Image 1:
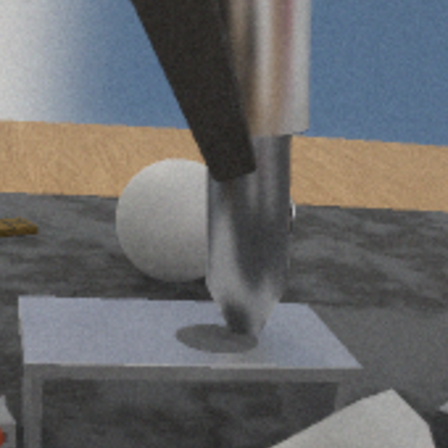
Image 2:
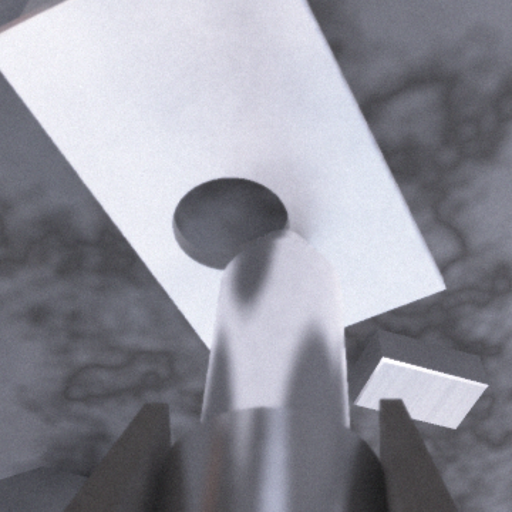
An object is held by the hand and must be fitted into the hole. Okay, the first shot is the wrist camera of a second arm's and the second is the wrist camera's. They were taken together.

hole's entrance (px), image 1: (216, 338)
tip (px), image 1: (245, 328)
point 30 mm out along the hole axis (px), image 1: (227, 231)
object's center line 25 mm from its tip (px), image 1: (247, 243)
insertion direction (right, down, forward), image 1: [-0.09, 0.96, 0.28]
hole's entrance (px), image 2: (230, 225)
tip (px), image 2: (282, 249)
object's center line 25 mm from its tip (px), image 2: (278, 333)
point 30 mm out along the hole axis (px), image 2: (229, 337)
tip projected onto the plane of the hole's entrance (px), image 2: (282, 247)
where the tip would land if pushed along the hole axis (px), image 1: (245, 330)
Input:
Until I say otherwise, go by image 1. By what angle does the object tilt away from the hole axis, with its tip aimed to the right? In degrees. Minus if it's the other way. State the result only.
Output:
4.7
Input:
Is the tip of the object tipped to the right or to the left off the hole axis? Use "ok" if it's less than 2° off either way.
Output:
right
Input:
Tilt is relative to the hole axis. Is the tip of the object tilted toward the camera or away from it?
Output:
away
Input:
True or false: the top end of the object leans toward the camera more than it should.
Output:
True
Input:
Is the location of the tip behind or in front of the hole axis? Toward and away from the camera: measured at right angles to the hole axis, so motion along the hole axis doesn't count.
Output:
behind
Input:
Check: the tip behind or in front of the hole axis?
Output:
behind
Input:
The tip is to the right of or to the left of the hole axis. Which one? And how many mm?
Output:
7.5 mm right
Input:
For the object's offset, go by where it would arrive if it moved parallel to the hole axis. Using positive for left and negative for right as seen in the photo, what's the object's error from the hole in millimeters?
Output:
-7.5 mm
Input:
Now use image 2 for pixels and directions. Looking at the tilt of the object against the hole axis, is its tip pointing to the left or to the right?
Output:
right
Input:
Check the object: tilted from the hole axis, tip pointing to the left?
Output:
no
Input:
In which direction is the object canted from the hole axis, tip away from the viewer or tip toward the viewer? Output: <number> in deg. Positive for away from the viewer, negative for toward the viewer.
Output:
4.1
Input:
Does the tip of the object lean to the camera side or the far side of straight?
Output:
It leans to the far side, by 4.1°.
